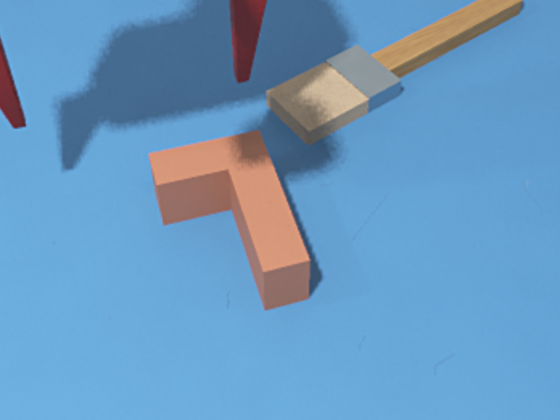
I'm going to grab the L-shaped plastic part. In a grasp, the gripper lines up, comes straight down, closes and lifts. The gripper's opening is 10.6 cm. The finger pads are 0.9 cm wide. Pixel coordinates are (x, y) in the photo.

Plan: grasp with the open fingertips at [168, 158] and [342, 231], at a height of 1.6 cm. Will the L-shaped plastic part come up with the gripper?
No
